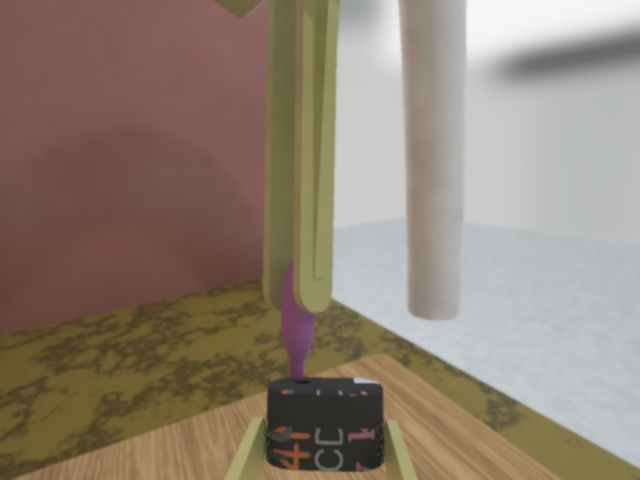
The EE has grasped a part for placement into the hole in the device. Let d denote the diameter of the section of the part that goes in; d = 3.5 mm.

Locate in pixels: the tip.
[296, 377]
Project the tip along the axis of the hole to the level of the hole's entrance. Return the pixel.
[296, 380]
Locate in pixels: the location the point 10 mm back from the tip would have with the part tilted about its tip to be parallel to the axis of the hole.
[297, 336]
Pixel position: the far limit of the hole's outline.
[302, 380]
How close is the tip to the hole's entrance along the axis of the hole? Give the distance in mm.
0.8 mm
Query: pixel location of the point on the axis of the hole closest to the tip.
[302, 378]
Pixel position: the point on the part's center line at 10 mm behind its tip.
[297, 336]
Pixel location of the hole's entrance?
[302, 382]
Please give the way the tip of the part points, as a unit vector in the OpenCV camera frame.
[-0.02, 1.00, -0.08]
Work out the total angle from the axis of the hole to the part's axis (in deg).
4.8
